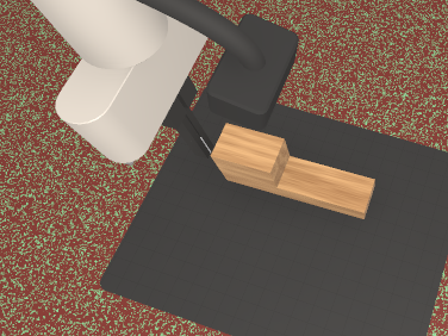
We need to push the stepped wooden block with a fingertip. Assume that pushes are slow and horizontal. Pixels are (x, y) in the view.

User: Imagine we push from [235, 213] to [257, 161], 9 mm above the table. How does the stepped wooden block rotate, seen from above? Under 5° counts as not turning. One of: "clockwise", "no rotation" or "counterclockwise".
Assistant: clockwise
